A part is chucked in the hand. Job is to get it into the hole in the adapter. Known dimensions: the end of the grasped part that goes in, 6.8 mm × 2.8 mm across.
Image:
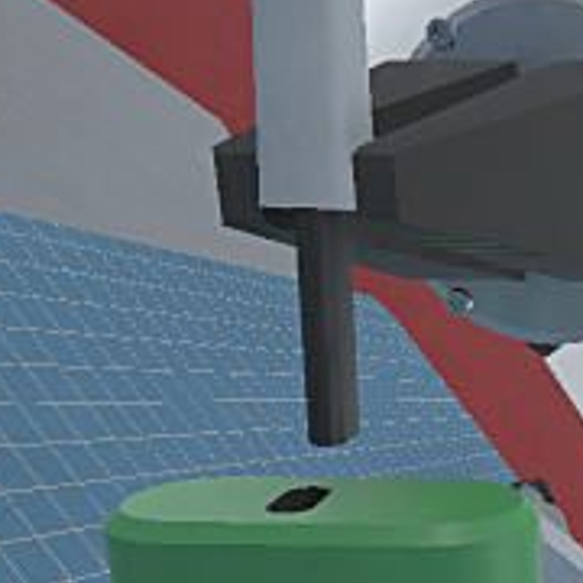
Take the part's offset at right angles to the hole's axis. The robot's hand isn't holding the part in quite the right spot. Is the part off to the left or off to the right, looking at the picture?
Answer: It's off to the right.
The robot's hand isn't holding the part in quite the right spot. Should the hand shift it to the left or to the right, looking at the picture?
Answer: It should shift it to the left.
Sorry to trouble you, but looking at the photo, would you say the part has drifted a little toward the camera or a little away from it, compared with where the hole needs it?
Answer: toward
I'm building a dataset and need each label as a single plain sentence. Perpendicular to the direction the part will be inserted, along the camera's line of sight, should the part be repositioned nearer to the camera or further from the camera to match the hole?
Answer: It should be repositioned further from the camera.
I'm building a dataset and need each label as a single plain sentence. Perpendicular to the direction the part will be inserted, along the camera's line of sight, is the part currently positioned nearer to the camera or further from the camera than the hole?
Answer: It is positioned nearer to the camera.
